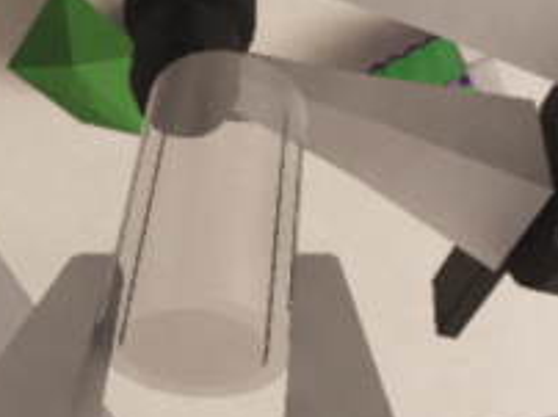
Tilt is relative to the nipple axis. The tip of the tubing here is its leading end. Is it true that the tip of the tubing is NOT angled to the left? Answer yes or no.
yes

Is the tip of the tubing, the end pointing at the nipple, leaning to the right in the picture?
Yes

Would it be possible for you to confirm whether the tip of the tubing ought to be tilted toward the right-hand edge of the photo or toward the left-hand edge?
It ought to be tilted toward the left-hand edge.

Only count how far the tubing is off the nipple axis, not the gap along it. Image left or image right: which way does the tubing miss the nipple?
Image right

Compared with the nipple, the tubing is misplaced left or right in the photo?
Right

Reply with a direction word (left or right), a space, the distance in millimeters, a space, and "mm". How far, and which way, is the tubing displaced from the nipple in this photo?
right 6.4 mm

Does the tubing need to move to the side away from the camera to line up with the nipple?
Yes

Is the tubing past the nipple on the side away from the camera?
No

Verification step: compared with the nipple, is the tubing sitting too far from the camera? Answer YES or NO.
NO
